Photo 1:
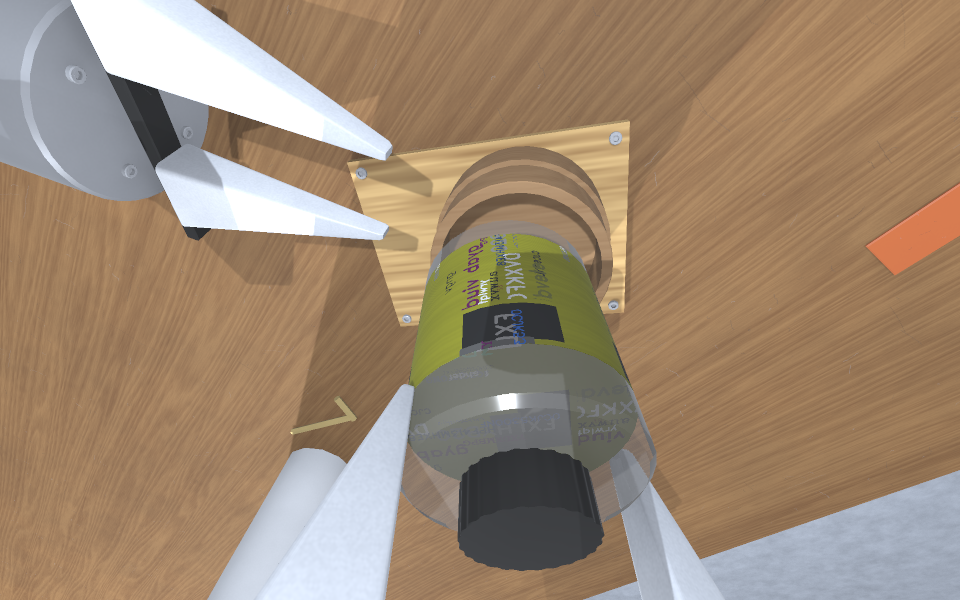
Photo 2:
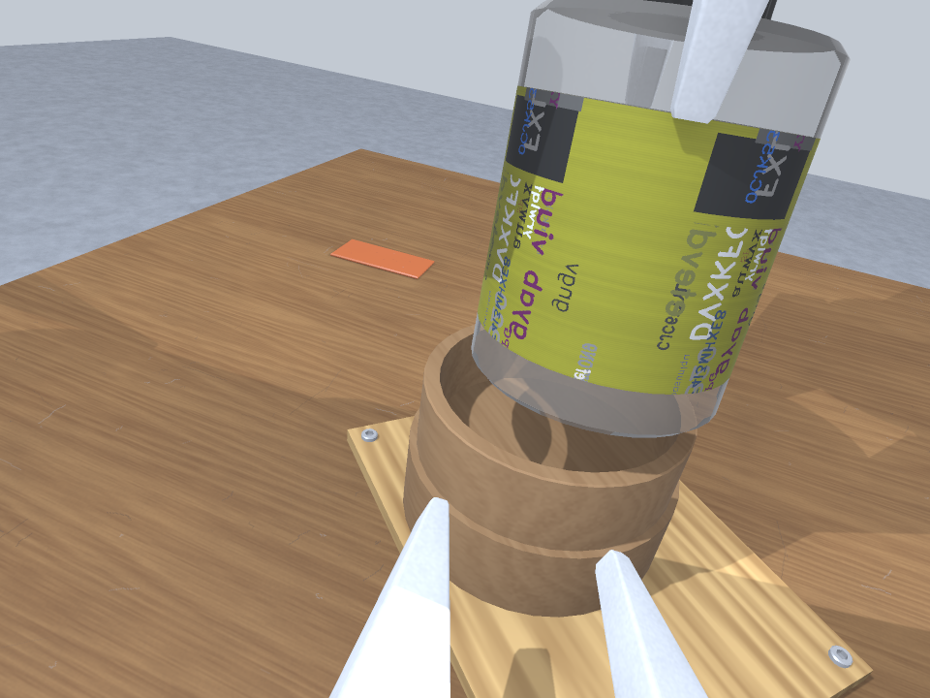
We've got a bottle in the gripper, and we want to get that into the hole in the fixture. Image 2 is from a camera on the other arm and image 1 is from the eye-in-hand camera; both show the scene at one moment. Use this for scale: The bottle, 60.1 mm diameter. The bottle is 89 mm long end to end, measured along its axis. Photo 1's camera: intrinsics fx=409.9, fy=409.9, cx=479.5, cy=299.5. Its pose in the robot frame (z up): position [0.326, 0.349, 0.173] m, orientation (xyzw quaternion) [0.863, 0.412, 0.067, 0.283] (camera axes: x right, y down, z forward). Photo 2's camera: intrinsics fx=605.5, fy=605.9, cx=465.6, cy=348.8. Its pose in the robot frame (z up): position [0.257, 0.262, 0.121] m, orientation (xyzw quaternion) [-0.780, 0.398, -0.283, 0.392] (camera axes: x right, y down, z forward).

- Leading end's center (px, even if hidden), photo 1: [505, 290]
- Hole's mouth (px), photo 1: [519, 271]
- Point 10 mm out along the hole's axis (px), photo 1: [518, 284]
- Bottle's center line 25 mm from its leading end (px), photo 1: [510, 334]
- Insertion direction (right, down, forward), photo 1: [0.12, -0.54, 0.83]
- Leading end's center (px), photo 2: [589, 374]
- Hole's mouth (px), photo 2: [559, 386]
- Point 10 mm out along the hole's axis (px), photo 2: [568, 353]
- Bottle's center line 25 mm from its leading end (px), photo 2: [615, 278]
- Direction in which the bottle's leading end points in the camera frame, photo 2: [-0.16, 0.90, 0.41]
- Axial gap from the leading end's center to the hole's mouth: 6.6 mm
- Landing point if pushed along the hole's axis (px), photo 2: [583, 395]
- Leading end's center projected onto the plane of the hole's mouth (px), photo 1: [507, 281]
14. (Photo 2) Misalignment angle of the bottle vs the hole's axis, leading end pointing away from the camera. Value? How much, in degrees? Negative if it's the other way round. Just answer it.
-8
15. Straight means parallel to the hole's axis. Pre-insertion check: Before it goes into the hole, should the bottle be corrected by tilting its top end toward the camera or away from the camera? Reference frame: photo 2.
Its top end should be tilted 8° toward the camera.
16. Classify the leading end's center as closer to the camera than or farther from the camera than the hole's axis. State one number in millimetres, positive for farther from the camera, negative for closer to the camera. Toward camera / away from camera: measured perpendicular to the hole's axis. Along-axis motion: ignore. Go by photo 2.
-1.0
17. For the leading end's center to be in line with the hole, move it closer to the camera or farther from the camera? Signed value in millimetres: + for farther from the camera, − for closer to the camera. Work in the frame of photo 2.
1.0
